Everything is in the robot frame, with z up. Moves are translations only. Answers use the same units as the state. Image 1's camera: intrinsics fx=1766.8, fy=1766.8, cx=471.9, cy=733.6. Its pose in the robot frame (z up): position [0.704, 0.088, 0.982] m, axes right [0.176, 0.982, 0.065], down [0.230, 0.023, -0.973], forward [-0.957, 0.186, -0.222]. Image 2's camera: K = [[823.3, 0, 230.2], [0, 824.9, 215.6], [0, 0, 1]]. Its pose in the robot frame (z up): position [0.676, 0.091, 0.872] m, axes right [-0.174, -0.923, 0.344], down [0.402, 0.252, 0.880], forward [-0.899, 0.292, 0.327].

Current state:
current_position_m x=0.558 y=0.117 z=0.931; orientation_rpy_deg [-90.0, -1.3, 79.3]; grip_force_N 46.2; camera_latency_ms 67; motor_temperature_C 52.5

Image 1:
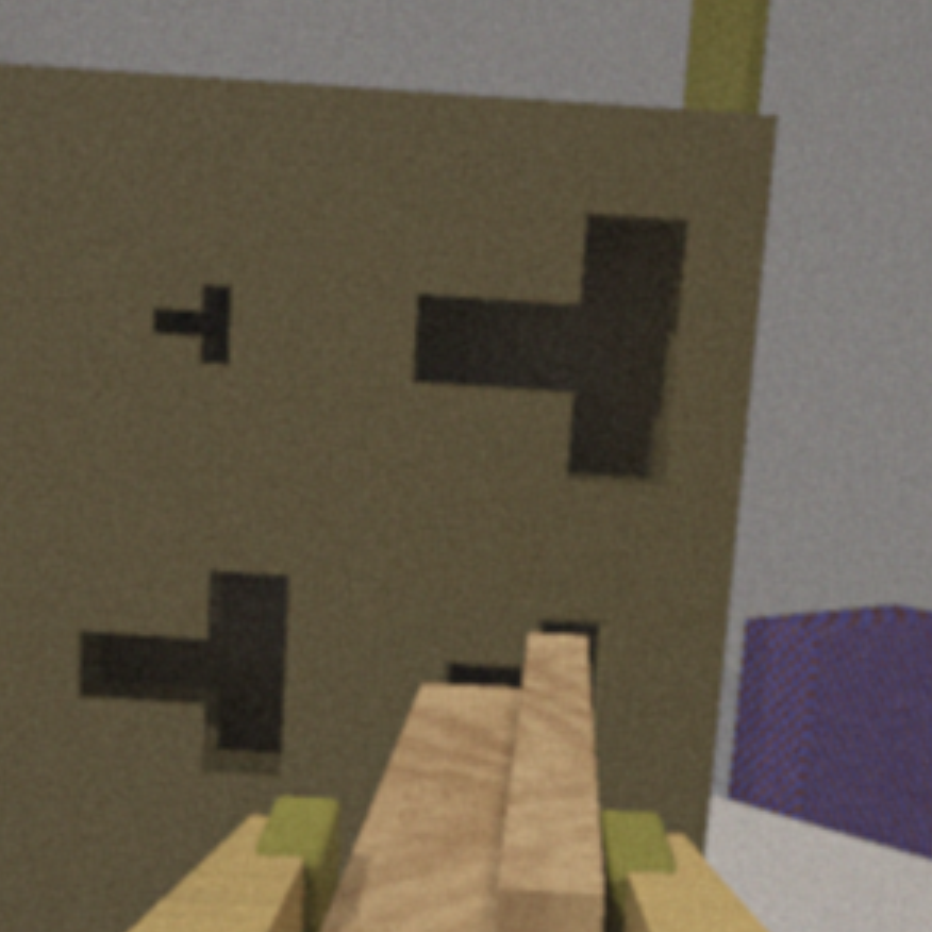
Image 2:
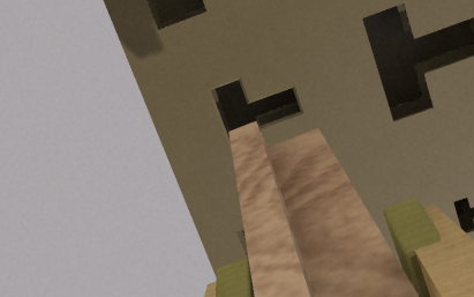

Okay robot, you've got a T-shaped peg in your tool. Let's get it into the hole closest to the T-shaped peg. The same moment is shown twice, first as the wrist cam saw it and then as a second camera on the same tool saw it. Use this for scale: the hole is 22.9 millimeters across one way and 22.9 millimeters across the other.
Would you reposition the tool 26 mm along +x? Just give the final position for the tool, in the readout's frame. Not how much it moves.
x=0.584 y=0.117 z=0.931
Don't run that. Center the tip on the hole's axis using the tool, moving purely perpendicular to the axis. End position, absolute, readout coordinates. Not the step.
x=0.559 y=0.120 z=0.927
